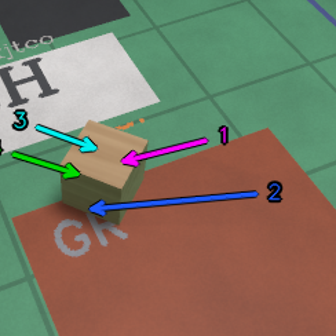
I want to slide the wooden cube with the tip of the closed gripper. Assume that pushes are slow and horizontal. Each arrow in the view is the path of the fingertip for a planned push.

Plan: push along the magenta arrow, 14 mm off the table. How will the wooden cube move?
It slides along with almost no turn.

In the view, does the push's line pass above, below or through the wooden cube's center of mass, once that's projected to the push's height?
Through it

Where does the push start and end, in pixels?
From [205, 140] to [124, 161]
